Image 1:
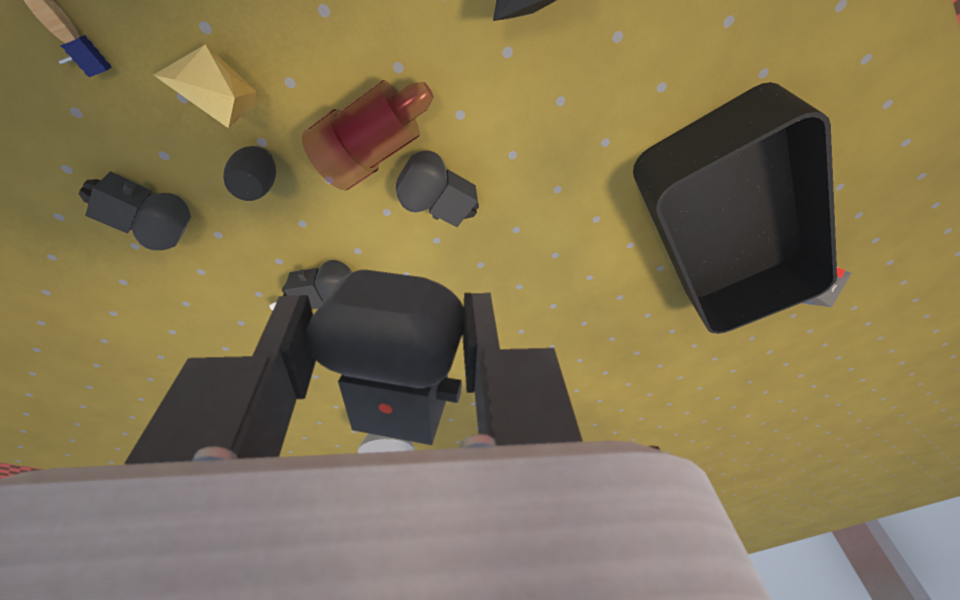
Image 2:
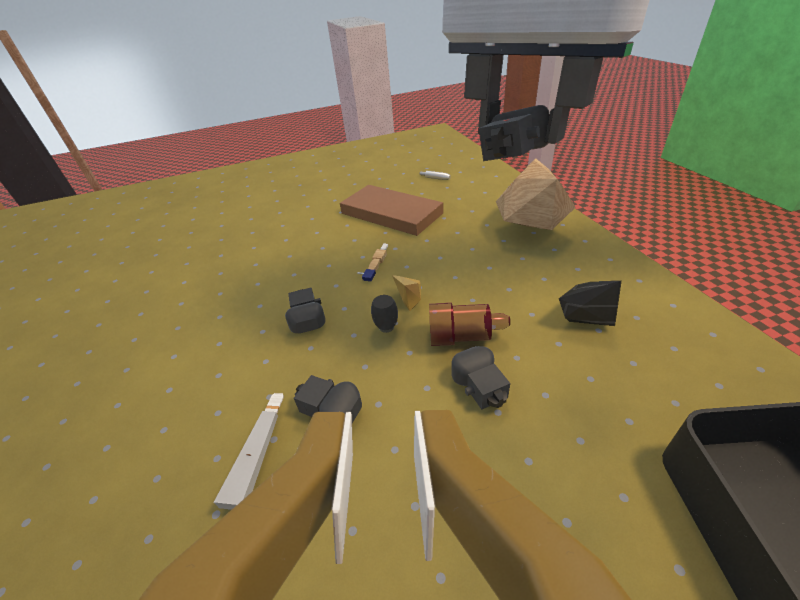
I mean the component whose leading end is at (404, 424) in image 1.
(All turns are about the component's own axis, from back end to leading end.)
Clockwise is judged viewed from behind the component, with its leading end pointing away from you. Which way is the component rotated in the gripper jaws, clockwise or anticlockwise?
clockwise
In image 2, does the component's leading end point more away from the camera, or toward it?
toward
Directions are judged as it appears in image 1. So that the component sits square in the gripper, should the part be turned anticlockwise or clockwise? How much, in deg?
anticlockwise, 16°
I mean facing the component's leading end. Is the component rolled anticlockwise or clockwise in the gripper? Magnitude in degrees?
anticlockwise, 16°
